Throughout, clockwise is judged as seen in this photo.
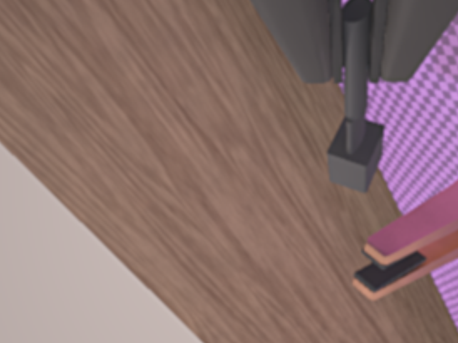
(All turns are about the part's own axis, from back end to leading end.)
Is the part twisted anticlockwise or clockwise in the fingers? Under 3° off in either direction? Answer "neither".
clockwise
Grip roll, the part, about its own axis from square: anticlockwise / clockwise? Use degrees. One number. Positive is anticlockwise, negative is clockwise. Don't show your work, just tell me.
-22
